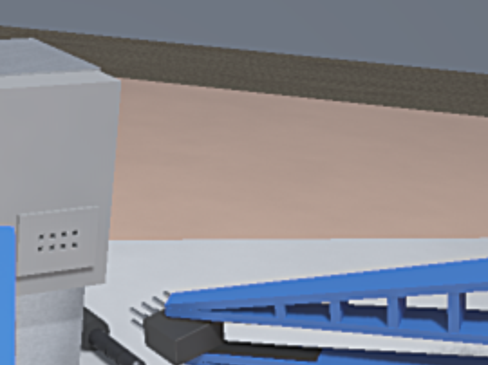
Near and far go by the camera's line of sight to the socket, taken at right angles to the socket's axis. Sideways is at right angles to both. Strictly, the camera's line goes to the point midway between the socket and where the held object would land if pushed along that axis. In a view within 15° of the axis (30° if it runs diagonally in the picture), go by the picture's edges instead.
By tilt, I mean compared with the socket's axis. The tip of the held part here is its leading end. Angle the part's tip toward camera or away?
away
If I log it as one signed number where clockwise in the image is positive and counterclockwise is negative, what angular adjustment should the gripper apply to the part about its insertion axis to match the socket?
15°
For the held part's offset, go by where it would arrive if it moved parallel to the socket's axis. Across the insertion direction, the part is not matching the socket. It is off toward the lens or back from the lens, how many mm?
Back from the lens, 7.0 mm.
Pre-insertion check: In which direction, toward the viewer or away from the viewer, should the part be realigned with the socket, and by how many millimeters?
Toward the viewer, 7.0 mm
